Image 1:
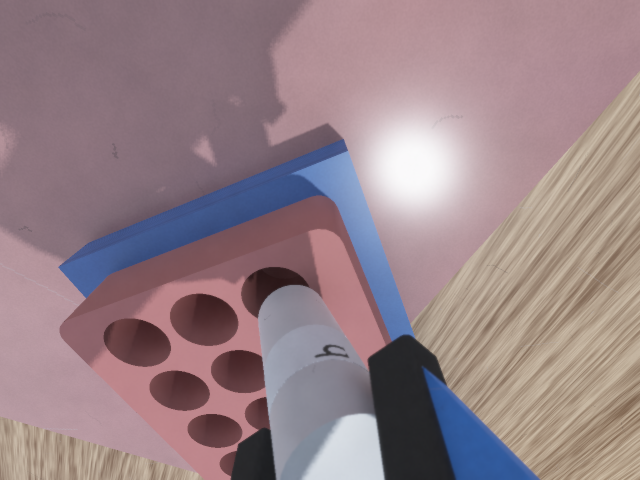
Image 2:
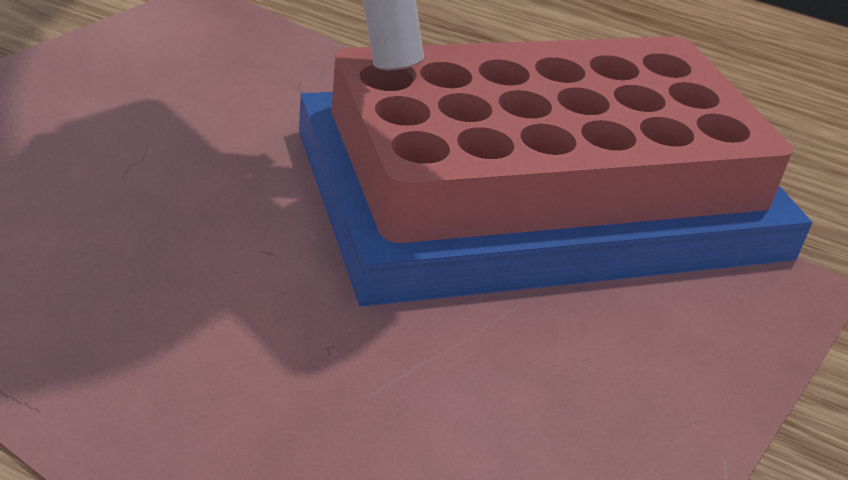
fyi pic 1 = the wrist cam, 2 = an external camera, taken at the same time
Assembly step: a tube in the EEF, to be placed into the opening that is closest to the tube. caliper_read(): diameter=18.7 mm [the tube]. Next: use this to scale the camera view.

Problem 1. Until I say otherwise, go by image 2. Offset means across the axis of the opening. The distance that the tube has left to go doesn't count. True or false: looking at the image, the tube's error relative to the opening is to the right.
True
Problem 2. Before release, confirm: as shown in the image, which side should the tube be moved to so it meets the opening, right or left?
Left
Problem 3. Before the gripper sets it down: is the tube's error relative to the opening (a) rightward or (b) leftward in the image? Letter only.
a
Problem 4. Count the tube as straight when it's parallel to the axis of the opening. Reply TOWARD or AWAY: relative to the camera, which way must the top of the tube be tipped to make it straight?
TOWARD
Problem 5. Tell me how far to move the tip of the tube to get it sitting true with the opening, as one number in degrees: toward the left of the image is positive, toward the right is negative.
14.9°
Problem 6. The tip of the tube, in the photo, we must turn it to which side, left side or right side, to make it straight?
left
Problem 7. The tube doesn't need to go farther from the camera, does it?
No, it doesn't.
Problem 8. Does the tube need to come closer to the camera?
Yes.
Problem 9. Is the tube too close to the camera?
No.
